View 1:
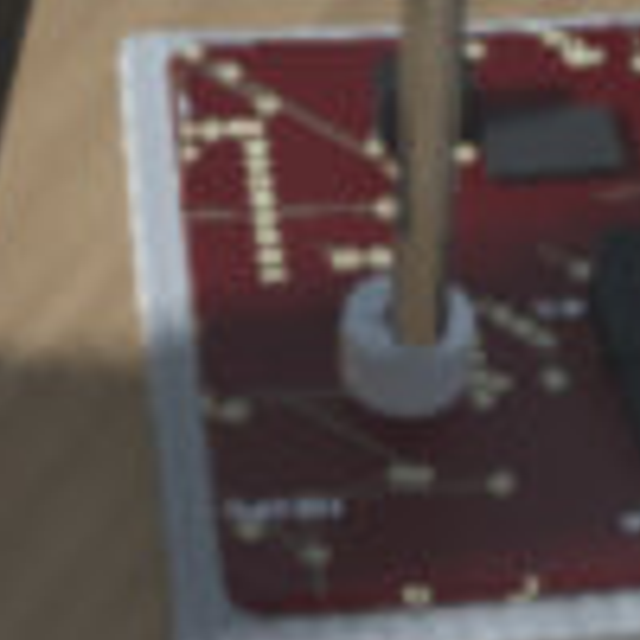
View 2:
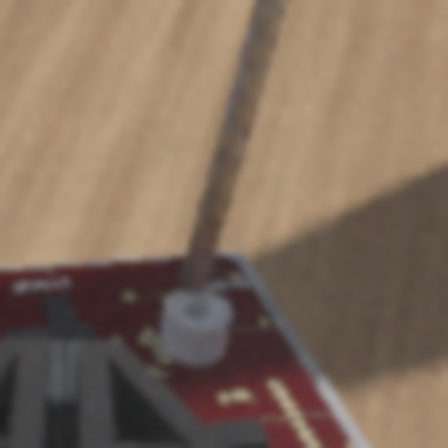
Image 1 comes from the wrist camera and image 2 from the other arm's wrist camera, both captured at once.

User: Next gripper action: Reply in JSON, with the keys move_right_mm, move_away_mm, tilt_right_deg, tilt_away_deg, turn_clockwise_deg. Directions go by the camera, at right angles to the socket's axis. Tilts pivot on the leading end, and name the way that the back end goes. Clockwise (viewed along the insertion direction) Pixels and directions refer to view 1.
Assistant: {"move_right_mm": -0.7, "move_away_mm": 2.9, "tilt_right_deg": 1, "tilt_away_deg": -5, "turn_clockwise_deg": -9}
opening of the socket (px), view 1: (408, 316)
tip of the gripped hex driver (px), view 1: (418, 334)
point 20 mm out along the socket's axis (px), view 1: (424, 106)
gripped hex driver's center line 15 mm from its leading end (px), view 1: (426, 163)
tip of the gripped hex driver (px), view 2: (191, 285)
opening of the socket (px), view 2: (199, 309)
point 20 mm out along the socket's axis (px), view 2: (227, 176)
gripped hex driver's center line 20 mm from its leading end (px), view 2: (226, 161)
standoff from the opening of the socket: 2 mm
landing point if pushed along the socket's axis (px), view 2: (189, 294)
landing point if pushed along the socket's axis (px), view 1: (417, 349)
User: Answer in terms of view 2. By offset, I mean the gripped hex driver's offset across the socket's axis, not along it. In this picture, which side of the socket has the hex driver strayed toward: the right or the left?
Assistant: It has strayed toward the left.
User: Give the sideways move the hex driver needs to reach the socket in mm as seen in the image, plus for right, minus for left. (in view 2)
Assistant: +2 mm
